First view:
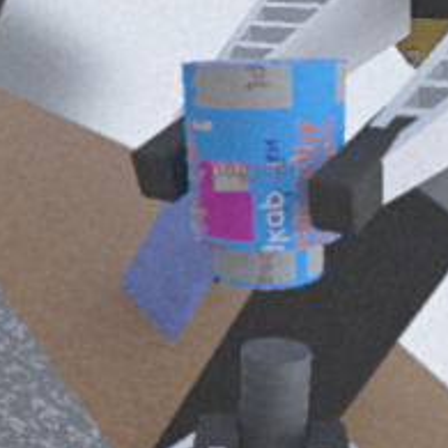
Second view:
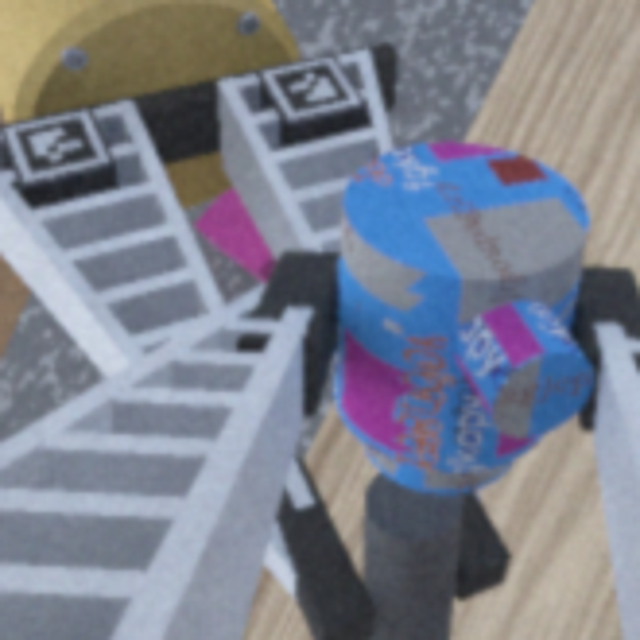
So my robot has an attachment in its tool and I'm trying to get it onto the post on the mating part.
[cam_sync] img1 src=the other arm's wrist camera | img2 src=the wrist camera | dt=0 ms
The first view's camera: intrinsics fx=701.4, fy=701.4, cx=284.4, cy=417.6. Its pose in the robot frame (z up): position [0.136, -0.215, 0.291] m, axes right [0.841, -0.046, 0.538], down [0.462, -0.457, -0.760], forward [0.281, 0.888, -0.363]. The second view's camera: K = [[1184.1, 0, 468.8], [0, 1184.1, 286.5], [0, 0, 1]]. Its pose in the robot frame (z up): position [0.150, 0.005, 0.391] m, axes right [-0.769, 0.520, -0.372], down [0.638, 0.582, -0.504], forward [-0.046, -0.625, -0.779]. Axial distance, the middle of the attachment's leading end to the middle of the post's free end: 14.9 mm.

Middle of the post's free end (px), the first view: (276, 350)
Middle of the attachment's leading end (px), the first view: (269, 272)
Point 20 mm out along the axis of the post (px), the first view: (281, 249)
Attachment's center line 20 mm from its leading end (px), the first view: (266, 163)
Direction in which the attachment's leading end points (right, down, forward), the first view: [0.02, 0.87, 0.49]
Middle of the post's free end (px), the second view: (413, 499)
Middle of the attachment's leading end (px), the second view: (440, 436)
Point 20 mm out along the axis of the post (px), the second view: (417, 400)
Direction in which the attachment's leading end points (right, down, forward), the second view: [-0.10, 0.79, 0.60]
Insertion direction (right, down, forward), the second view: [-0.06, 0.75, 0.65]
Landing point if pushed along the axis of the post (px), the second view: (435, 509)
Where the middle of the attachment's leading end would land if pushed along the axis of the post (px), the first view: (266, 344)

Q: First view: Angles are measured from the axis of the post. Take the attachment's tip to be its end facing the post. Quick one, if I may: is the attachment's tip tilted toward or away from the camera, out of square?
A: Away

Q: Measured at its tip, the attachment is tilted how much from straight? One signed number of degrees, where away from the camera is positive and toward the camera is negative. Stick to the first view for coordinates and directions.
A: +2°

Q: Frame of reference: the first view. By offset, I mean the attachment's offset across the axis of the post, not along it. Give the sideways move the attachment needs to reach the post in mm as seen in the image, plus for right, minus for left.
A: +2 mm

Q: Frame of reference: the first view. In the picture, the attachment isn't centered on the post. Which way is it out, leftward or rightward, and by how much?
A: Leftward, 2 mm

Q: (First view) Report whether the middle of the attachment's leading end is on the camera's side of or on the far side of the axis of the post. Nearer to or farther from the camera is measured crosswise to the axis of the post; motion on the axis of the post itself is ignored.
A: Far side

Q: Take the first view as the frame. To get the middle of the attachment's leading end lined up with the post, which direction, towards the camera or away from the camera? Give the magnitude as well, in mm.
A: 3 mm towards
